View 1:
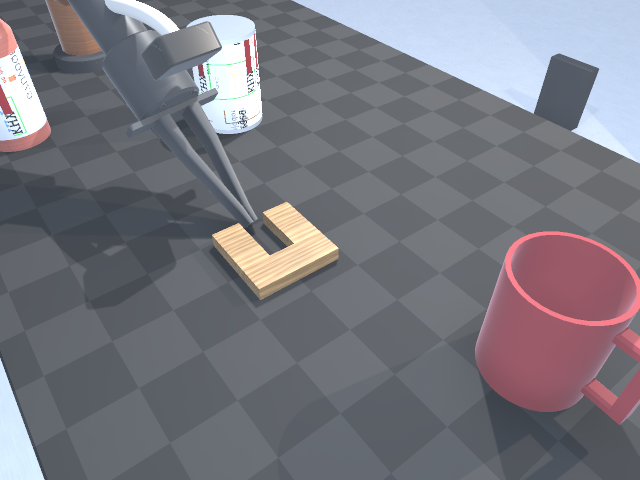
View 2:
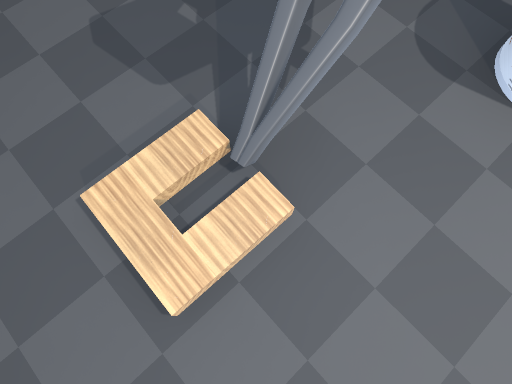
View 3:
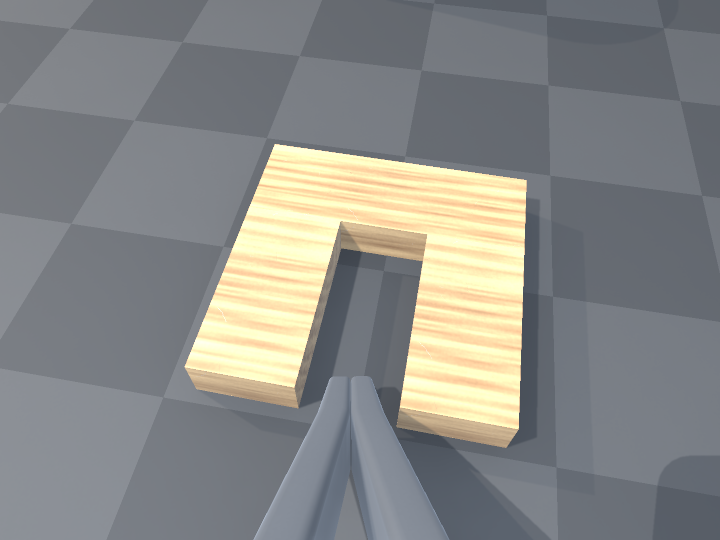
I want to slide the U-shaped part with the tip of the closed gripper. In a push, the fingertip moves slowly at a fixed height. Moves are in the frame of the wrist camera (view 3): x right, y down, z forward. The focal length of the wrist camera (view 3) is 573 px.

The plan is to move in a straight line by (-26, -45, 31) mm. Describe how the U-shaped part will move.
It slides, and turns clockwise by about 35° (seen from above).
